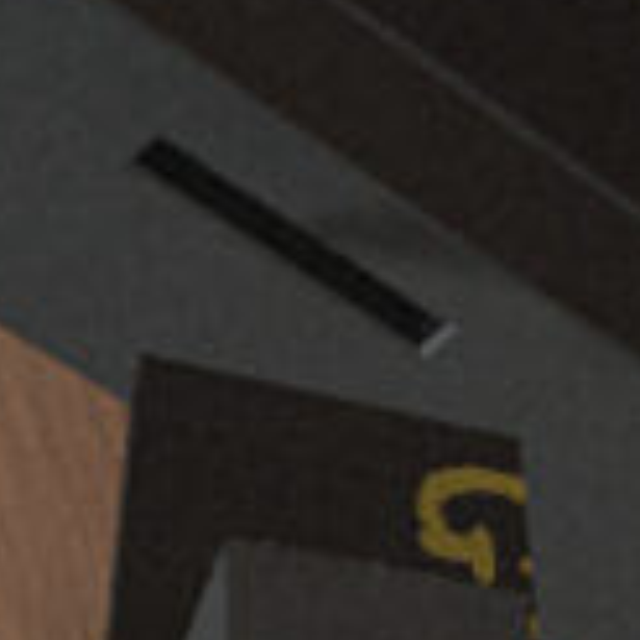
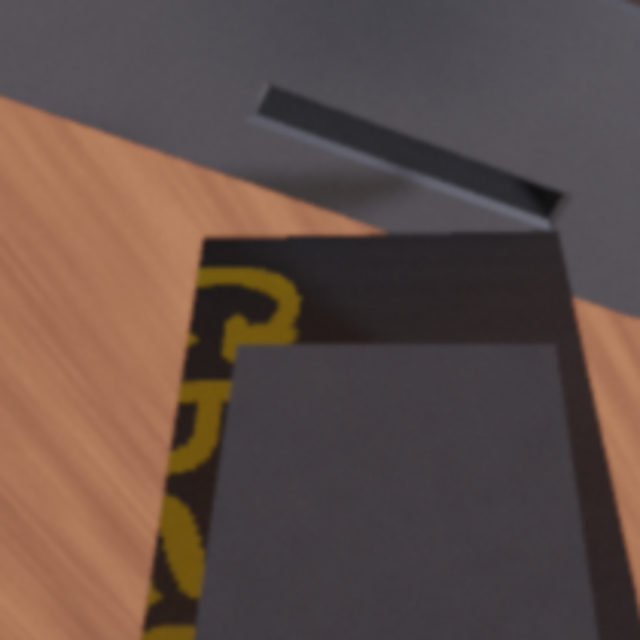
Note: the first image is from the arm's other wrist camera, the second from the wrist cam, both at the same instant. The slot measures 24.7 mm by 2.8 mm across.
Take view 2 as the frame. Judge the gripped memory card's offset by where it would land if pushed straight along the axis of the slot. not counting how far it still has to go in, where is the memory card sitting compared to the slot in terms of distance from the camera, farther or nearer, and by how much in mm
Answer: nearer, 1.3 mm
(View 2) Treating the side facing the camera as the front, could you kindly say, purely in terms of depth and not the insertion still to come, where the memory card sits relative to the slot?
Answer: In front of it
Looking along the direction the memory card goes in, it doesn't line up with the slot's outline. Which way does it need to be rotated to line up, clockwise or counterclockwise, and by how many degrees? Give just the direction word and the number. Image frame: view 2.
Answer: clockwise 24.4
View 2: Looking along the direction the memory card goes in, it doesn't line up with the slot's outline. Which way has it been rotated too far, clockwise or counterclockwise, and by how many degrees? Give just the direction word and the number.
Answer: counterclockwise 24.4
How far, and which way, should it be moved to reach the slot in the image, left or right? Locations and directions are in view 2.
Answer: 2.4 mm right
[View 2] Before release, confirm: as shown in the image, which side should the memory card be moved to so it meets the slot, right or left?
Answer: Right
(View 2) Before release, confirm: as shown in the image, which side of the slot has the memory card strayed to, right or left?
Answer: Left
